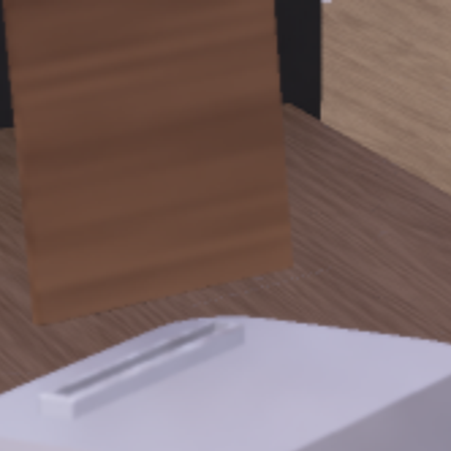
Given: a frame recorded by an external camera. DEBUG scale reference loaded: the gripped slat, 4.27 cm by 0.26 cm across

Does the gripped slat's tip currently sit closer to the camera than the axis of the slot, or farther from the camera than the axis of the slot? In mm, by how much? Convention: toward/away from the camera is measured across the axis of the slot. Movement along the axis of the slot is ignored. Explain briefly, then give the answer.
Leading end at [165, 296], slot at [144, 357]
Gap along the axis ≈ 7.7 mm
Pushed straight in, it lands at [165, 349]
Its miss has a component of 8.0 px farther from the camera
Scale that way ≈ 1.84 px/mm
Offset = 8.0 / 1.84 = 4.3 mm
Final answer: farther, 4.3 mm

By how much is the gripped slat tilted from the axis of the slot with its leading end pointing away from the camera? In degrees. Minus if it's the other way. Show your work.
Leading end at [165, 296]
30 mm back along its center line: [147, 83]
If it were straight, that would be at [164, 83]
The difference has a component of 2.1 px farther from the camera
At about 1.41 px/mm, that's 2.1 / 1.41 = 1.5 mm
Its back end leans asin(1.5 / 30) = 3° that way, so its leading end points closer to the camera
Final answer: -3

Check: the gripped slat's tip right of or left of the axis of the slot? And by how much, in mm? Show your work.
Leading end at [165, 296], slot at [144, 357]
Gap along the axis ≈ 7.7 mm
Pushed straight in, it lands at [165, 349]
Its miss has a component of 21.3 px right
Scale that way ≈ 7.14 px/mm
Offset = 21.3 / 7.14 = 3.0 mm
Final answer: right, 3.0 mm

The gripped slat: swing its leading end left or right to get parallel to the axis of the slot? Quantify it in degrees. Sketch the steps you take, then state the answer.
Leading end at [165, 296]
30 mm back along its center line: [147, 83]
If it were straight, that would be at [164, 83]
The difference has a component of 16.7 px left
At about 7.28 px/mm, that's 16.7 / 7.28 = 2.3 mm
Its back end leans asin(2.3 / 30) = 4° that way, so its leading end points right
Final answer: left, 4 degrees

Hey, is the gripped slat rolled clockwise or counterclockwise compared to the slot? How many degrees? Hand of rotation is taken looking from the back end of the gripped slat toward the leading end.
clockwise, 23 degrees

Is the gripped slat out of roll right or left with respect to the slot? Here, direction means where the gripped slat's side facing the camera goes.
left

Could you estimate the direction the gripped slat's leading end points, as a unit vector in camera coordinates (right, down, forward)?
[0.12, 0.94, 0.30]

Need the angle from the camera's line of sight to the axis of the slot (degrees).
75 degrees
